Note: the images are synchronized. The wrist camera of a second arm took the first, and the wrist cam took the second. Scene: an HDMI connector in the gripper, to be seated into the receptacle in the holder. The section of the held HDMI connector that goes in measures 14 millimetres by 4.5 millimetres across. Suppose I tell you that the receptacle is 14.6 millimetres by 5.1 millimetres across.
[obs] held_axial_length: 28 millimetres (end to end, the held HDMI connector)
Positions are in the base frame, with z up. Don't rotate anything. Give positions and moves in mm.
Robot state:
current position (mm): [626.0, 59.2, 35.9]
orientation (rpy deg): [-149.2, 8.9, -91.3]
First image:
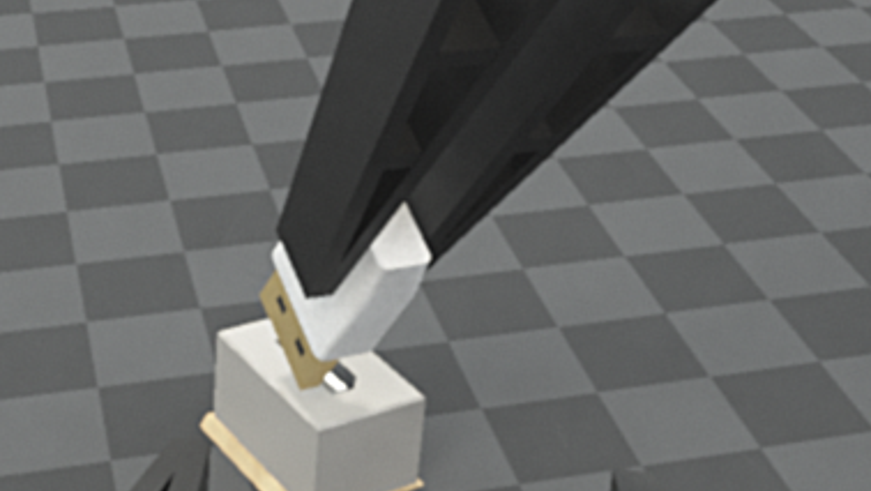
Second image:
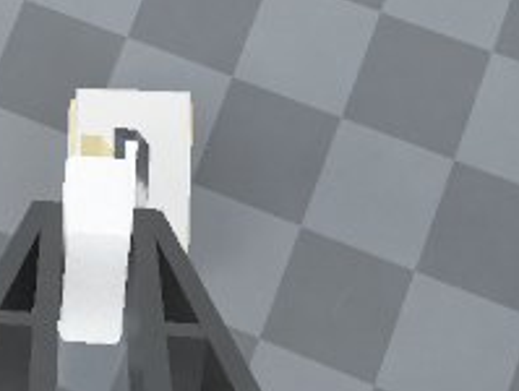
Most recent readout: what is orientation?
[-149.2, 8.9, -91.3]
